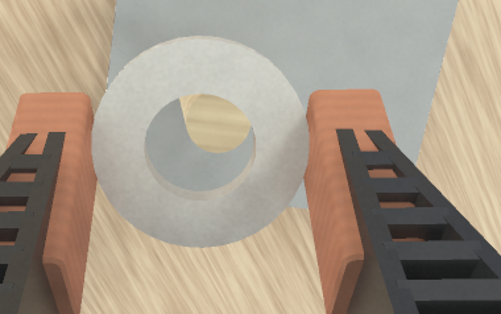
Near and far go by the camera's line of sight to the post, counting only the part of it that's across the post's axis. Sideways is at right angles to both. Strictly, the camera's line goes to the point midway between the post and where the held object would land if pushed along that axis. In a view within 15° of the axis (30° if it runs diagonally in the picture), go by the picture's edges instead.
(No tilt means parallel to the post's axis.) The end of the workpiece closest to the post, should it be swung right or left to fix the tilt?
It should be swung left.
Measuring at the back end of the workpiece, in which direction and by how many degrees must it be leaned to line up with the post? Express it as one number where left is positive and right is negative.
-4°
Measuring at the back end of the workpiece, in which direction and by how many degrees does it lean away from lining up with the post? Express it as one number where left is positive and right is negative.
+4°
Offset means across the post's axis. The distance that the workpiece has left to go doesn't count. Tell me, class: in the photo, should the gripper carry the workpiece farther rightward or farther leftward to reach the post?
It should carry it farther rightward.
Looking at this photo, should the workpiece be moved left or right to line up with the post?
It should be moved right.
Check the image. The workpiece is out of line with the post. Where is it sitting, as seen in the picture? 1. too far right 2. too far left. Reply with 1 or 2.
2
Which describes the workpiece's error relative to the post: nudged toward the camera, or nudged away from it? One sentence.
It's nudged toward the camera.
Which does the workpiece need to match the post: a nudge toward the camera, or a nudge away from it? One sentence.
It needs a nudge away from the camera.
